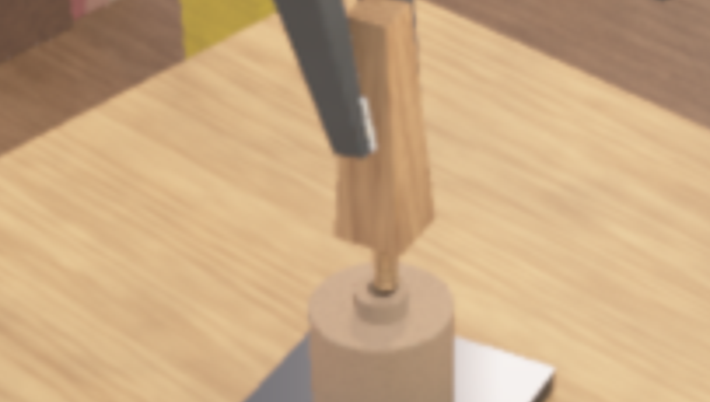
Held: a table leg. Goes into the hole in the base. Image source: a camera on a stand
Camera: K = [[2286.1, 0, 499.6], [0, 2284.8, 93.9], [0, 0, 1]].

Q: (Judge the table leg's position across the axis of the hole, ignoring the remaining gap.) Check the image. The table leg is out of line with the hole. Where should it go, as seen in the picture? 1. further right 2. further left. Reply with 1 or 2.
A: 2
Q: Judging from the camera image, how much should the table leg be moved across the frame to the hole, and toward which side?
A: 1.7 mm toward the left
